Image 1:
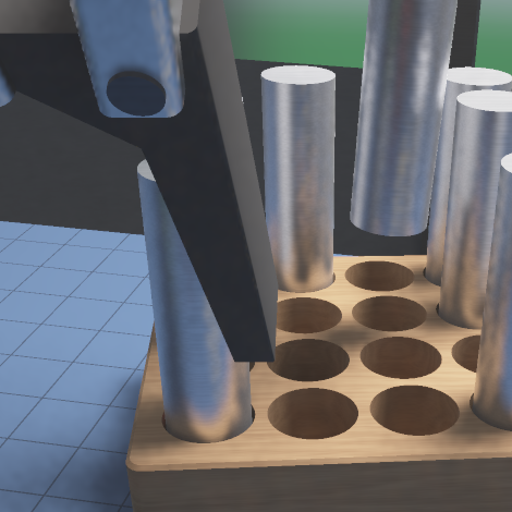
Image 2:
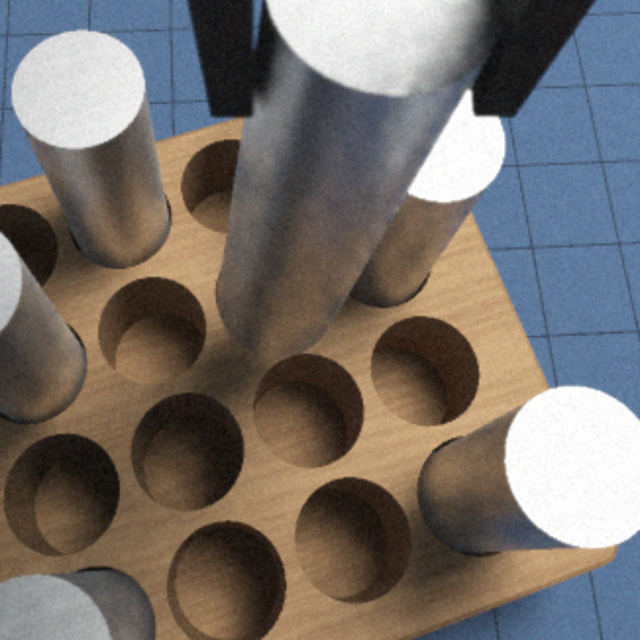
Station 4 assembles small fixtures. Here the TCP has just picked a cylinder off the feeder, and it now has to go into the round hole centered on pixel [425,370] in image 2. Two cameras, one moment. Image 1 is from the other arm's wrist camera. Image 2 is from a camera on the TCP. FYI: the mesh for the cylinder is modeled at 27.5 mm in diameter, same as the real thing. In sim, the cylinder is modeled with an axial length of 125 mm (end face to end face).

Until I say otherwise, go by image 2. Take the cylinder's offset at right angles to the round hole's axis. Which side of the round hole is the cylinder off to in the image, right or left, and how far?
Left, 42.2 mm
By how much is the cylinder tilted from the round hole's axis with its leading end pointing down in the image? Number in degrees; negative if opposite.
+2
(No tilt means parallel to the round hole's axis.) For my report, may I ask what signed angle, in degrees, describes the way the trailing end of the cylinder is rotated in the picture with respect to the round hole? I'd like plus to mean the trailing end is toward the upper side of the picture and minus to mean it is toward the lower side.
+2°
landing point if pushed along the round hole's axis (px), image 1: (383, 328)
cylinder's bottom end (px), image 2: (276, 298)
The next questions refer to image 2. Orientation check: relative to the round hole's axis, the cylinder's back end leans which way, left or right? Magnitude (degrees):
3 degrees right
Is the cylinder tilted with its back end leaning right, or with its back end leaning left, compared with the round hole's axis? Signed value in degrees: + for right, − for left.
+3
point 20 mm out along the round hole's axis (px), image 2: (439, 355)
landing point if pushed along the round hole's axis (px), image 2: (269, 339)
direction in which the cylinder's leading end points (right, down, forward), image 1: [-0.09, 0.84, 0.53]
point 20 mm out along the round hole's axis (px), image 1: (497, 306)
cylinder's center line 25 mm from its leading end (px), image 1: (396, 151)
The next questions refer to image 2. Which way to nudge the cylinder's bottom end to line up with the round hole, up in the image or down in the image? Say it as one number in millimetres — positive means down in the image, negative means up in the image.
+8.2
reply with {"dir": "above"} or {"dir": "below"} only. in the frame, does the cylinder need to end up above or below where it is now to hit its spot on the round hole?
{"dir": "below"}
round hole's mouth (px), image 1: (491, 354)
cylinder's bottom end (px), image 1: (388, 221)
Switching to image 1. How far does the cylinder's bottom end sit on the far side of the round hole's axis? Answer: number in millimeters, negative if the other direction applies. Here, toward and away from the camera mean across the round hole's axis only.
+12.8
